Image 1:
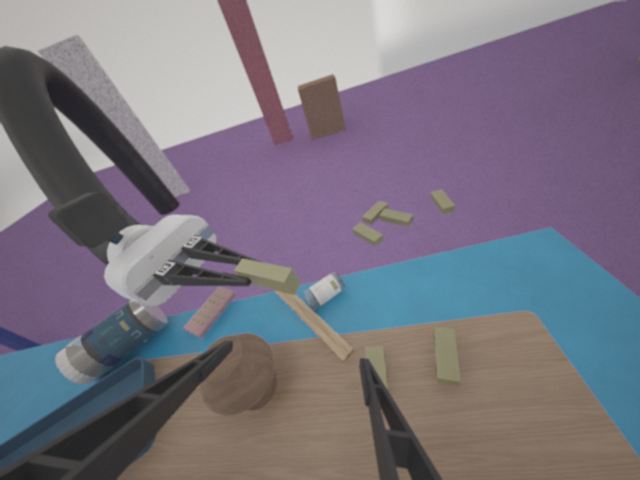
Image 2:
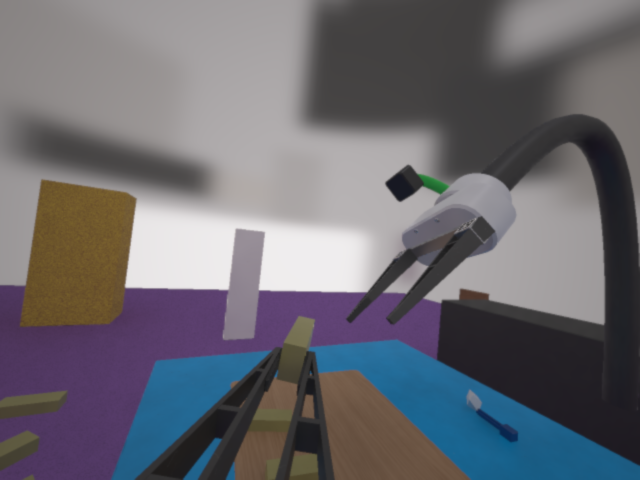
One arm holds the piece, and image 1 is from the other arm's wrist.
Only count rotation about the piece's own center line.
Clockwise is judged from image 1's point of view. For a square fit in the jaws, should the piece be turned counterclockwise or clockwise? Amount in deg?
Clockwise, 6°
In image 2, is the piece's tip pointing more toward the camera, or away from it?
Away
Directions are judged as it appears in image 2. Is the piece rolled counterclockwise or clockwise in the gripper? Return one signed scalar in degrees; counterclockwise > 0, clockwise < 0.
-6
